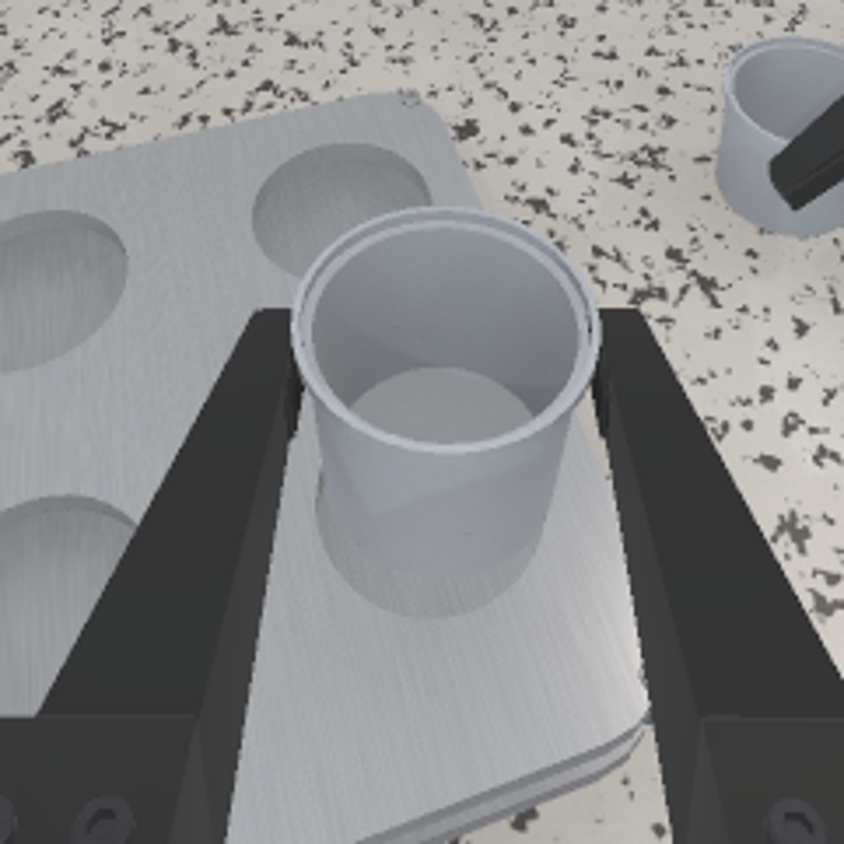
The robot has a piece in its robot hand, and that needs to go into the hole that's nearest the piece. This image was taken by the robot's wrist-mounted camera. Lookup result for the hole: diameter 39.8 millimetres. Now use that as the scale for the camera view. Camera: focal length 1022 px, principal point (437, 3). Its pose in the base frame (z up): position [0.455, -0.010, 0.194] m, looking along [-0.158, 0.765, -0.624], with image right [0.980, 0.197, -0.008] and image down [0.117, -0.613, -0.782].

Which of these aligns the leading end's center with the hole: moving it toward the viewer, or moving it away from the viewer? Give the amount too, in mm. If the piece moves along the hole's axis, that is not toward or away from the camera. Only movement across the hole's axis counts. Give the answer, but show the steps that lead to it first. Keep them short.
Leading end at (439, 462), hole at (431, 492)
Gap along the axis ≈ 30.9 mm
Pushed straight in, it lands at (441, 556)
Its miss has a component of 63.7 px toward the viewer
Scale that way ≈ 6.06 px/mm
Offset = 63.7 / 6.06 = 10.5 mm
Answer: 10.5 mm away
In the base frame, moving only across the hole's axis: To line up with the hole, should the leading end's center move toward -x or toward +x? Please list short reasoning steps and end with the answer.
Move to the right ≈ -1.5 mm, along [0.98, 0.22, 0.00]
Move away from the viewer ≈ 10.5 mm, along [-0.22, 0.98, 0.00]
x: -1.5 × 0.98 + 10.5 × -0.22 = -3.8 mm
Answer: -x
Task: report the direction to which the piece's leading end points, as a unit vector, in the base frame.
[-0.01, -0.11, -0.99]
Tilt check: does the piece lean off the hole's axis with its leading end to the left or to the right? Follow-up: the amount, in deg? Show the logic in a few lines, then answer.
Leading end at (439, 462)
30 mm back along its center line: (445, 323)
If it were straight, that would be at (438, 344)
The difference has a component of 7.8 px to the right
At about 7.77 px/mm, that's 7.8 / 7.77 = 1.0 mm
Its upper end leans asin(1.0 / 30) = 2° that way, so its leading end points to the left
Answer: 2° left
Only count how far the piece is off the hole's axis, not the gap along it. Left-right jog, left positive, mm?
1.5 mm
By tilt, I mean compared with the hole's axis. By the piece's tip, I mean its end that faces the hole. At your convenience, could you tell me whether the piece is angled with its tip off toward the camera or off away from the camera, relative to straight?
Toward
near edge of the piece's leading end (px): (443, 578)
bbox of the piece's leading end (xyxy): [324, 366, 555, 578]
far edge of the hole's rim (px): (429, 387)
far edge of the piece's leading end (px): (437, 366)
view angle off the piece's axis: 33°
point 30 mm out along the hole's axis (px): (428, 399)
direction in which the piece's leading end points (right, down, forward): [-0.02, 0.84, 0.54]
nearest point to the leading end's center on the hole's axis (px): (428, 395)
